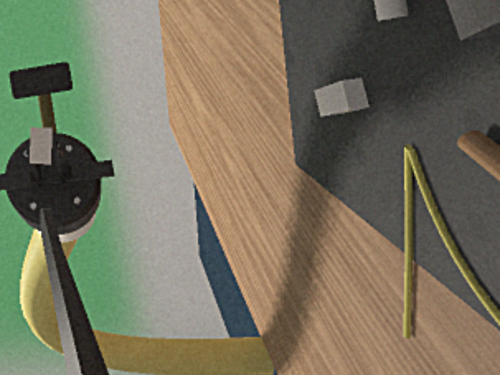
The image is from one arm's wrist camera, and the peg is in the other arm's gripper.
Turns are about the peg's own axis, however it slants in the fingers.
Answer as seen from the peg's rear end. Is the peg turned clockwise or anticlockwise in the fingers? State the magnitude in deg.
Anticlockwise, 11 deg
